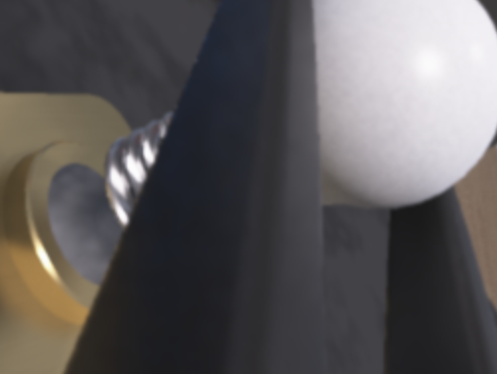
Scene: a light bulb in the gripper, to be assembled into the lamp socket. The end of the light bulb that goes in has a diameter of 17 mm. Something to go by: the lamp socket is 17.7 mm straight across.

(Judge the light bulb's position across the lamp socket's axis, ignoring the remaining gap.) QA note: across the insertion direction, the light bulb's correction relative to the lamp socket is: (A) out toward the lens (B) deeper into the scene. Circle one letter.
B
